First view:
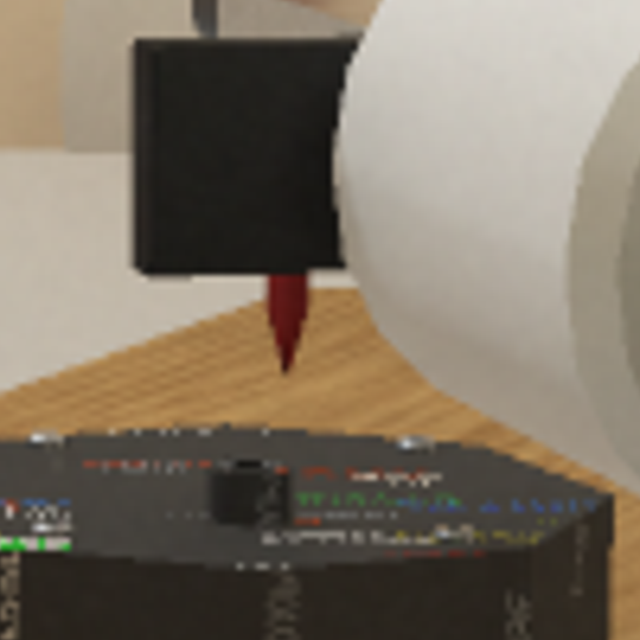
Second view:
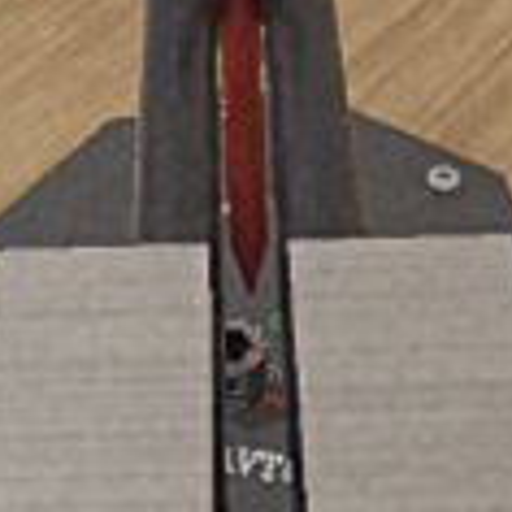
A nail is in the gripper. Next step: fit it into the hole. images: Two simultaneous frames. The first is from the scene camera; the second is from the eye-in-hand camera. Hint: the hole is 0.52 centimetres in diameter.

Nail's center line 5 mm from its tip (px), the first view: (287, 323)
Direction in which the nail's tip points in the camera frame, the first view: [-0.03, 0.97, 0.24]
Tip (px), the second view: (250, 292)
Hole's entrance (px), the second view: (229, 345)
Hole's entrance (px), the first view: (249, 466)
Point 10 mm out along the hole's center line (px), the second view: (225, 272)
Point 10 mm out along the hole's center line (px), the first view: (251, 369)
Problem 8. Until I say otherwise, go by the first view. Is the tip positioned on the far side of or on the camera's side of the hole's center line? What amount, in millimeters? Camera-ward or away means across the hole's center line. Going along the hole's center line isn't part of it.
Camera's side, 2.1 mm
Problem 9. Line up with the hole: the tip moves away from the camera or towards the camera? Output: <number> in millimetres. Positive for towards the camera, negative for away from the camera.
-2.1
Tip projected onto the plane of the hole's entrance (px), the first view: (284, 471)
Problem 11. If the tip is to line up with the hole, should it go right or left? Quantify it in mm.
Left, 3.6 mm
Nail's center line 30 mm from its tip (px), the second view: (241, 60)
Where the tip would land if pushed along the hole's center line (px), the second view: (253, 366)
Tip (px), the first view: (286, 373)
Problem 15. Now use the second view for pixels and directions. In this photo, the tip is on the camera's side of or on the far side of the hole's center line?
Camera's side
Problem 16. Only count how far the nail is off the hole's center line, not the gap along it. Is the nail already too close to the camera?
Yes
